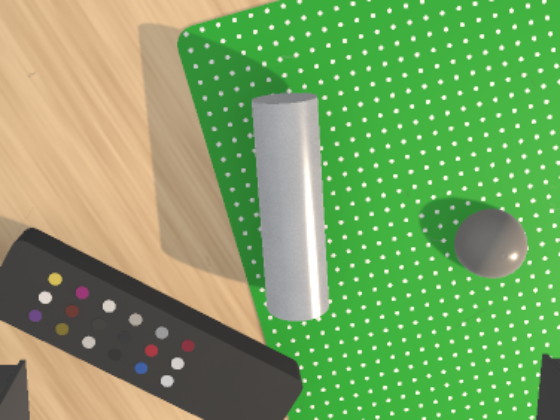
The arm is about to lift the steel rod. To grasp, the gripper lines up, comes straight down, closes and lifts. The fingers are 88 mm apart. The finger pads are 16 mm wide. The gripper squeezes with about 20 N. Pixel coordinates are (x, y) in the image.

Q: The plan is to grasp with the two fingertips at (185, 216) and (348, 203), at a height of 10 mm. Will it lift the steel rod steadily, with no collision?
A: Yes
